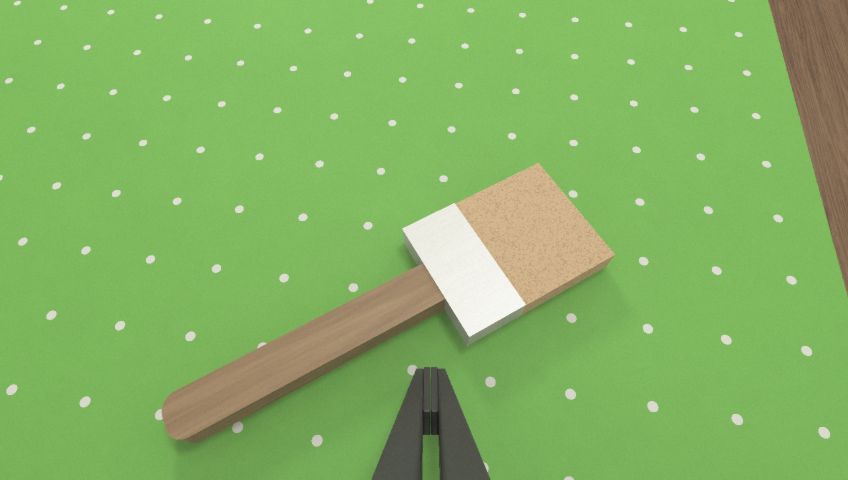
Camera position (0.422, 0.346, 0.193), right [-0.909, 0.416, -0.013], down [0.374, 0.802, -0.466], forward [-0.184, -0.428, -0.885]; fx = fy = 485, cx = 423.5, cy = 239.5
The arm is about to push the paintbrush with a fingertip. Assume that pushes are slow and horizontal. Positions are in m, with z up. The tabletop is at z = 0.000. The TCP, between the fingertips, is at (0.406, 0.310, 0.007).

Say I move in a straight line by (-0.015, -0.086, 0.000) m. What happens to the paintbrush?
It slides, and turns clockwise by about 45° (seen from above).

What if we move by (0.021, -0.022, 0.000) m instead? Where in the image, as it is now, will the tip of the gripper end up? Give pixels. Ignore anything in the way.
(358, 347)

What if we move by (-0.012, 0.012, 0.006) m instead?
(474, 390)
